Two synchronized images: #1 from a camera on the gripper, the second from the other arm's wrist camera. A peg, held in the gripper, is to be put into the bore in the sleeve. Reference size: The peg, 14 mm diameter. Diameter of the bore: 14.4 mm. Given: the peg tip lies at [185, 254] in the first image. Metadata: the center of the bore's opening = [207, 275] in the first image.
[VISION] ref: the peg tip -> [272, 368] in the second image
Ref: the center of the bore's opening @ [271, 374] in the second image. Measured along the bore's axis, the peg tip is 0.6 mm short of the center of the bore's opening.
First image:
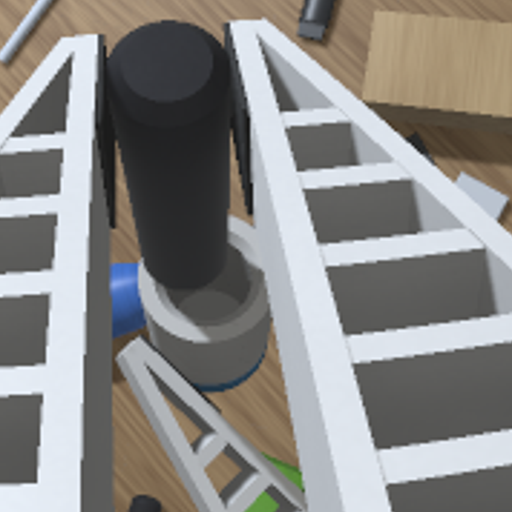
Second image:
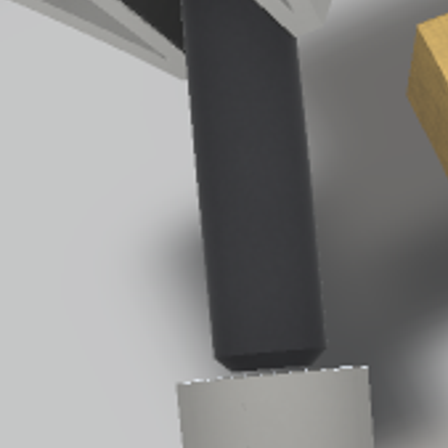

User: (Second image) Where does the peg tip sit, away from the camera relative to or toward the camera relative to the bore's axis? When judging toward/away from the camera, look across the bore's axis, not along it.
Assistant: Away
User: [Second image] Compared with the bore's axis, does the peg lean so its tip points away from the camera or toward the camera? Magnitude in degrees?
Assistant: 0°
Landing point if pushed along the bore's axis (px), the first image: [185, 255]
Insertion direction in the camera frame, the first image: [0.03, 0.49, 0.87]
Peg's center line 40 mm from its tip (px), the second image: [242, 60]
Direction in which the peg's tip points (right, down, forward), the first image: [0.02, 0.48, 0.87]
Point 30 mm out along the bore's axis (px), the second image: [248, 127]
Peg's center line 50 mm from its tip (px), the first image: [170, 96]
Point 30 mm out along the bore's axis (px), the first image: [204, 197]
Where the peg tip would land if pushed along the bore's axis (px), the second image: [272, 373]
